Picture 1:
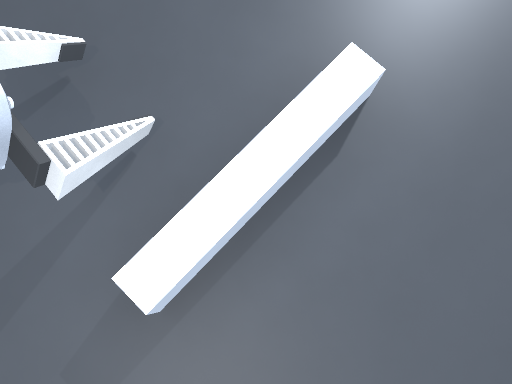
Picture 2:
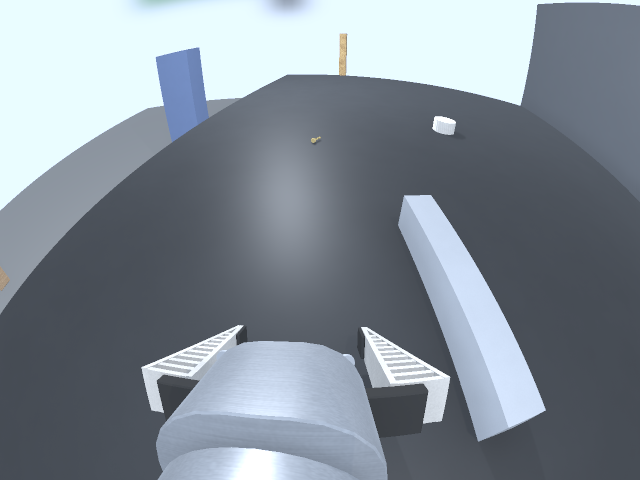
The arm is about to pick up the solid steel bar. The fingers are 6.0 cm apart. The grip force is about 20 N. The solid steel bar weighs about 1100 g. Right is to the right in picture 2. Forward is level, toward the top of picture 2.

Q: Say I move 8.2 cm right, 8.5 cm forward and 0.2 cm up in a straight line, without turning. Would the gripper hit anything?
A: Yes
